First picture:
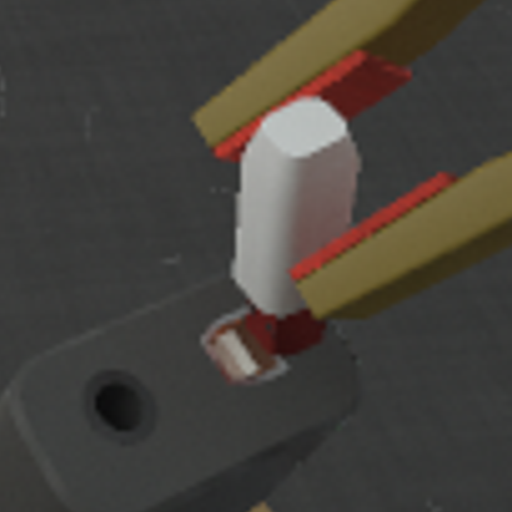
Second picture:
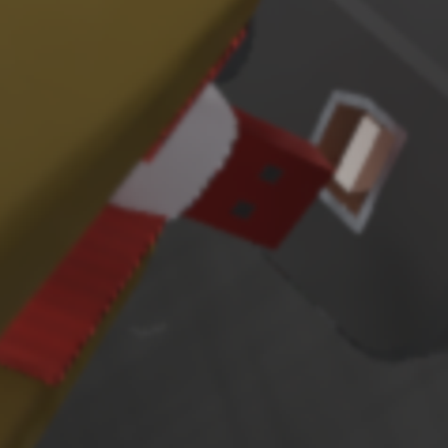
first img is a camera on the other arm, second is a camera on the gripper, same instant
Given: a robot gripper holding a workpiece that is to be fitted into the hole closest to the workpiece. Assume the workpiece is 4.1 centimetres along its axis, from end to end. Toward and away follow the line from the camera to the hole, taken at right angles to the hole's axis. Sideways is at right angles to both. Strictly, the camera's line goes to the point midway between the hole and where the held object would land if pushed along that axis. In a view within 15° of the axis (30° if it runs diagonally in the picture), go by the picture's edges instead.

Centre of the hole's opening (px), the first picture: (241, 350)
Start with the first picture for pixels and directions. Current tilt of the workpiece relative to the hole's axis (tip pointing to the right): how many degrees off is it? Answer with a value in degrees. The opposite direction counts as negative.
19
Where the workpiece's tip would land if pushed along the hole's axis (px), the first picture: (259, 356)
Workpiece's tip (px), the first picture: (281, 331)
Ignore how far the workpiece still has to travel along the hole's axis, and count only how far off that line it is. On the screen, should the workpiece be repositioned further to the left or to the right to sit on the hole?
It should be repositioned further to the left.
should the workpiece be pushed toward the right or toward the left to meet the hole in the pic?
toward the left
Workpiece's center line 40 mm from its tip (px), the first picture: (303, 132)
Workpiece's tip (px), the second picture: (288, 187)
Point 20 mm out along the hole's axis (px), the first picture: (300, 282)
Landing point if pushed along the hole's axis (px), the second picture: (355, 183)
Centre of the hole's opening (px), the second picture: (350, 153)
